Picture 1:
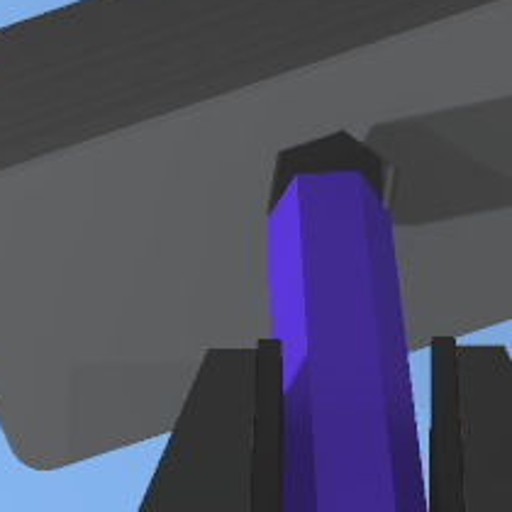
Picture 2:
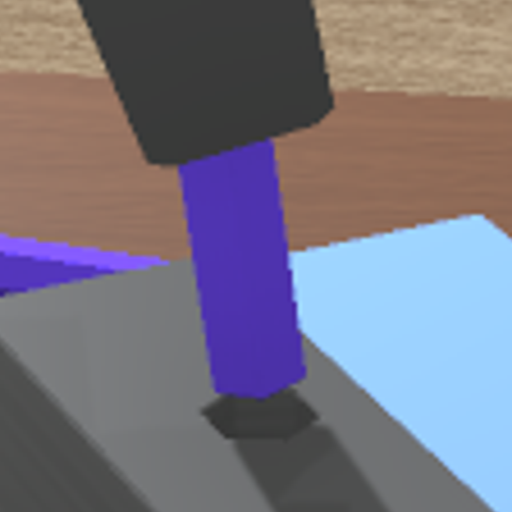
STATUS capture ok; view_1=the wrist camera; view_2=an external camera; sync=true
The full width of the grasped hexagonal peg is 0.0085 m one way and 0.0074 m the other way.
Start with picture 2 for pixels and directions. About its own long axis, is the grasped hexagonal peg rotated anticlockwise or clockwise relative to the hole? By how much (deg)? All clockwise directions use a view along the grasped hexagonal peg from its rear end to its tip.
Clockwise, 19 deg
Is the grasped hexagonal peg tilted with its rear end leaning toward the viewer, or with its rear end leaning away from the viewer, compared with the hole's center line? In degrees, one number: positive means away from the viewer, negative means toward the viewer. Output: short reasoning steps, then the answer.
If it were straight, the grasped hexagonal peg would be seen about 63° from end-on
It's seen about 59° from end-on
Its rear end leans 63 - 59 = 4° toward the viewer, so its tip points away from the viewer
Final answer: -4
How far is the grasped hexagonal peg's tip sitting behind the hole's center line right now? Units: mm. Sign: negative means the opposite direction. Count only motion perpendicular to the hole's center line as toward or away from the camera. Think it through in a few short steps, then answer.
Picture 2: tip at [258, 376], hole at [260, 413]
Picture 1: tip at [328, 213], hole at [333, 192]
Let g be the gap along the axis, d the offset away from picture 2's camera, and s the offset to the right in picture 2
s ≈ -0.2 mm
In picture 2 it looks 2.9 mm out along the axis: 0.88 g + 0.47 d = 2.9
In picture 1 it looks -0.3 mm across the axis (right is positive): -1.0 d + 0.08 s = -0.3
Solving: g = 3.1 mm, d = 0.3 mm
Final answer: 0.3
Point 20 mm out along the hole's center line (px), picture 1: [332, 332]
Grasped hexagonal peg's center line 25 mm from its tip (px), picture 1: [347, 447]
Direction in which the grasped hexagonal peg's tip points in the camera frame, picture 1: [-0.07, -0.43, 0.90]
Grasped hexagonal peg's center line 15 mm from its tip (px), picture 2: [233, 211]
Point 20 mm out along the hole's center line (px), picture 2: [259, 184]
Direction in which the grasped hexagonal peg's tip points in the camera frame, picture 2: [0.11, 0.89, 0.43]
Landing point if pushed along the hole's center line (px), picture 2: [258, 411]
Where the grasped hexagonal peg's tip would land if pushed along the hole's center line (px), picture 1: [328, 194]
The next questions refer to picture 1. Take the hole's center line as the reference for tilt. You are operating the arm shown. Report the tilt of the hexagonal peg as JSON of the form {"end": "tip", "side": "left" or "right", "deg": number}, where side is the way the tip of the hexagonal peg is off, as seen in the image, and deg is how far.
{"end": "tip", "side": "left", "deg": 3}
